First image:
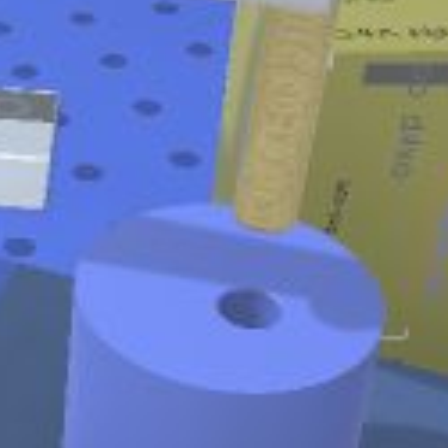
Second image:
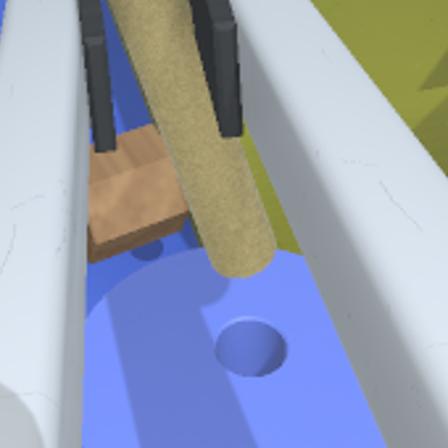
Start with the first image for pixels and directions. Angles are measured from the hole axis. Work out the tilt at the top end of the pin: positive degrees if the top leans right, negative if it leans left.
+2°
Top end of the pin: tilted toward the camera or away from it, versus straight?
Away
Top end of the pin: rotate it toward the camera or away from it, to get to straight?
Toward
